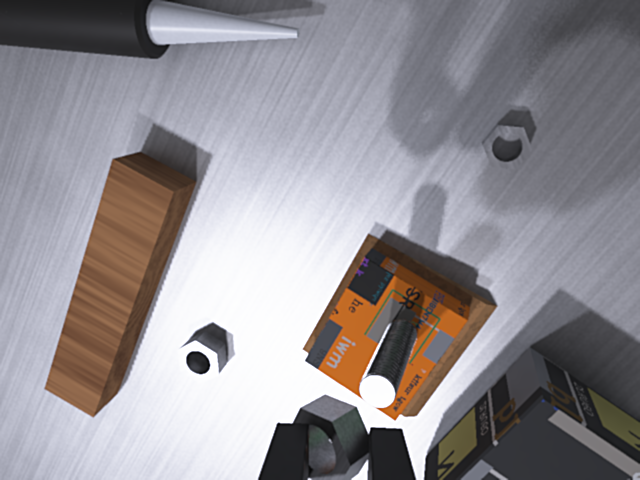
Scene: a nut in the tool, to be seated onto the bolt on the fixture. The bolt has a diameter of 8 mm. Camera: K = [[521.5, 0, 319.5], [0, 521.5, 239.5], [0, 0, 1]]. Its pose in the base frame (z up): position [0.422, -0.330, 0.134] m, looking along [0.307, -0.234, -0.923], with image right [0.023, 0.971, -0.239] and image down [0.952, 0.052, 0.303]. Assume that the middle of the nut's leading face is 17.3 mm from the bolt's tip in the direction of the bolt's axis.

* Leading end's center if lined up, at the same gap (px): (355, 442)
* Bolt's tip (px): (377, 391)
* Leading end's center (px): (342, 432)
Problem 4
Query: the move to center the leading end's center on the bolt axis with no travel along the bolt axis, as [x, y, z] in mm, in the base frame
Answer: [1.5, 2.4, 0.3]
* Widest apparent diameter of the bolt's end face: 38 px
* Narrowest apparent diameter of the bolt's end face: 31 px
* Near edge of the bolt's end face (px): (383, 377)
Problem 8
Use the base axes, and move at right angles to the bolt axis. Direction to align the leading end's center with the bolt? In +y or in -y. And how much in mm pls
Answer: +y, 2.4 mm
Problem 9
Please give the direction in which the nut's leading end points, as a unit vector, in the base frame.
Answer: [0.09, 0.48, -0.87]
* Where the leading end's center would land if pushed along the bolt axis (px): (366, 383)
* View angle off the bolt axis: 33.5°
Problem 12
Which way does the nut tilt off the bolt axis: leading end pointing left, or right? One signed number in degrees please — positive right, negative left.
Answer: +23.5
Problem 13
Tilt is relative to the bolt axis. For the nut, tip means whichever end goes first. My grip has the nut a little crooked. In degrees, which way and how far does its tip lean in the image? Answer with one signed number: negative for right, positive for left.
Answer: -23.5°
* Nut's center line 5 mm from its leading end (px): (323, 444)
